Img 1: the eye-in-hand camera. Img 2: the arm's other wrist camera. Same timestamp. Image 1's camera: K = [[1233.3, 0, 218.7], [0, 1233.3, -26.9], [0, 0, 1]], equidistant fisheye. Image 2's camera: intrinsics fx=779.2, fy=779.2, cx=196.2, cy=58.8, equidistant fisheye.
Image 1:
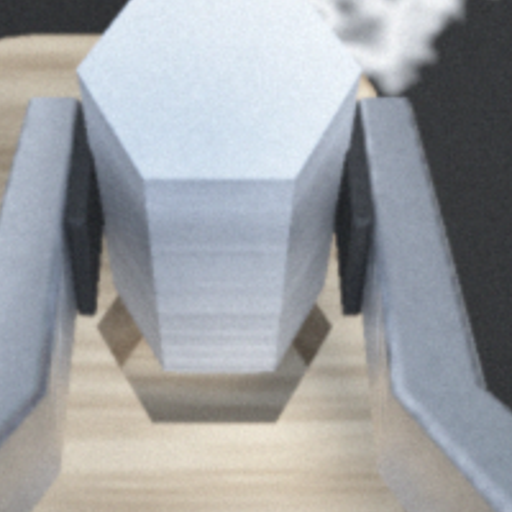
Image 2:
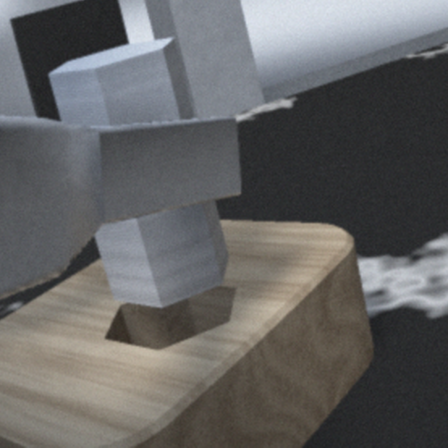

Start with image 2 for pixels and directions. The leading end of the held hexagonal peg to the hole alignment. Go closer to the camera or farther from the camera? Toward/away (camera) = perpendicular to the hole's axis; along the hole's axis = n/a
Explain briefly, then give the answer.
Image 2: leading end at (172, 278), hole at (171, 313)
Image 1: leading end at (219, 287), hole at (214, 327)
Let g be the gap along the axis, d the offset away from image 2's camera, and s the offset to the right in image 2
s ≈ 1.8 mm
In image 2 it looks 5.5 mm out along the axis: 0.9 g + 0.44 d = 5.5
In image 1 it looks 0.5 mm across the axis (right is positive): -0.72 d + 0.7 s = 0.5
Solving: g = 5.6 mm, d = 1.1 mm
Final answer: closer
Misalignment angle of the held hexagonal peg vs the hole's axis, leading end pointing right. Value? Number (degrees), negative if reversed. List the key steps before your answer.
Leading end at (172, 278)
30 mm back along its center line: (125, 103)
If it were straight, that would be at (125, 103)
The difference has a component of 0.0 px right
At about 6.5 px/mm, that's 0.0 / 6.5 = 0.0 mm
Its rear end leans asin(0.0 / 30) = 0° that way
Final answer: 0
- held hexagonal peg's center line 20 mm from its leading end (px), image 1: (219, 189)
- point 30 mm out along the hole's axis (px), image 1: (213, 184)
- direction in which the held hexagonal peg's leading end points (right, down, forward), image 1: [0.00, 0.63, 0.78]
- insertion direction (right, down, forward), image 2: [0.24, 0.96, 0.14]
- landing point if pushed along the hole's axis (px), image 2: (181, 307)
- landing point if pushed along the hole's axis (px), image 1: (219, 309)
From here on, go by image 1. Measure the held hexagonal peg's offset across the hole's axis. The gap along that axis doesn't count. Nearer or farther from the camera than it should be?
farther
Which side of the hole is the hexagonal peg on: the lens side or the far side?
the far side
